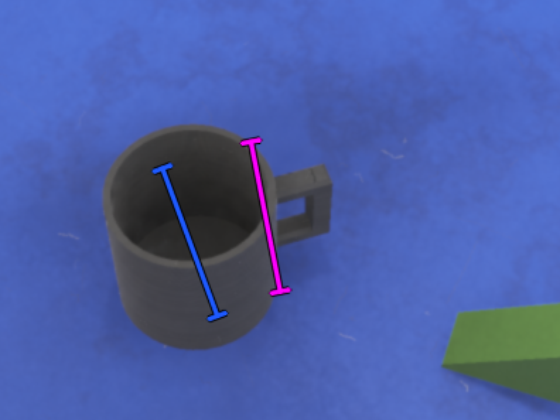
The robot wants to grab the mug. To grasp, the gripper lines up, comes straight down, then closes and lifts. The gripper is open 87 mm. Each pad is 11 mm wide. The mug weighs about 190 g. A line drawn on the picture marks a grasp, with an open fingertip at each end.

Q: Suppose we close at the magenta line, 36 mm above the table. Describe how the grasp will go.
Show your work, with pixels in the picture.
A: Open fingertips: (250, 141) and (280, 291)
Way in: clear.
The fingers overlap it by 41 mm from their tips.
Width at the pads: 35 mm
Once gripped, the pads press on it head-on.
Weight: about 190 g
Center of mass: (206, 242), 29 mm horizontally from the middle of where it's gripped
The pads can hold that.
Answer: It's held firmly, and lifts cleanly.
